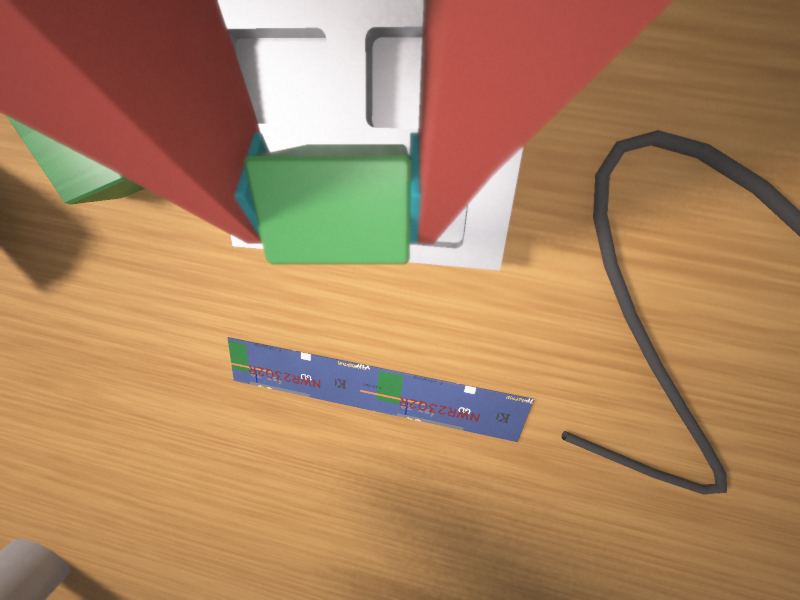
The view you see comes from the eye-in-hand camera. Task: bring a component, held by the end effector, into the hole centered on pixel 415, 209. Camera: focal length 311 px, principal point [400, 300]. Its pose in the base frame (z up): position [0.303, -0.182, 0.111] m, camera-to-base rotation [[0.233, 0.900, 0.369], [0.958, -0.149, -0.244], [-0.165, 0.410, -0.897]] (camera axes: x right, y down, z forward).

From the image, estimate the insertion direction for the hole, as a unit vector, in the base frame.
[0.00, 0.00, -1.00]
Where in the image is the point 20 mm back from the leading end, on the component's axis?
[348, 194]
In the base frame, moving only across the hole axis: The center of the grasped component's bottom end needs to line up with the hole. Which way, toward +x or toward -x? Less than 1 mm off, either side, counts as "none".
+x
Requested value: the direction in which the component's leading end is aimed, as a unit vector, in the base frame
[-0.12, -0.14, -0.98]
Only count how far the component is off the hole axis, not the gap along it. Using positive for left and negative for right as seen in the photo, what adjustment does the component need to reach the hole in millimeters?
-18 mm
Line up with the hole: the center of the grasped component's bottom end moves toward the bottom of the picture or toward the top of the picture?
down
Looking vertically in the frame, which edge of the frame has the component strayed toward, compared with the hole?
The top edge
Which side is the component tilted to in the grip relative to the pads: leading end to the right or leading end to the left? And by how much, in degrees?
0°
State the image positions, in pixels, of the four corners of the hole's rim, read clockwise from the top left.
[365, 167], [472, 172], [462, 249], [366, 241]
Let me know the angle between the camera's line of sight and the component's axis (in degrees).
11
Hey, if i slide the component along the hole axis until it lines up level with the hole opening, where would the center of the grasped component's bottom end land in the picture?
[360, 181]
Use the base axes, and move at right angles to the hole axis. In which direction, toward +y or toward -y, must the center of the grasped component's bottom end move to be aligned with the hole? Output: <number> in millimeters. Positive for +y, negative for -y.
16
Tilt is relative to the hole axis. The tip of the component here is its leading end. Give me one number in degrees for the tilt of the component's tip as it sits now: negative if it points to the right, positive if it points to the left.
+9°
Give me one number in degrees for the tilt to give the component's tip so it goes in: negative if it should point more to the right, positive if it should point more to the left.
-9°
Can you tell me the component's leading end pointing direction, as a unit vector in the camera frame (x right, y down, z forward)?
[0.00, -0.49, 0.87]
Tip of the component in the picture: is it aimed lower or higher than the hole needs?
higher
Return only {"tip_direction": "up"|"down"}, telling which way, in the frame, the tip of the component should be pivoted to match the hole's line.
{"tip_direction": "down"}
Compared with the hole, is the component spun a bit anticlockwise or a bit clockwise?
anticlockwise
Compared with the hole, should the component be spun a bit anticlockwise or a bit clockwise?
clockwise
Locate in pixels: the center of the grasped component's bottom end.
[357, 182]
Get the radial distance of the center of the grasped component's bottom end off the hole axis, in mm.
20
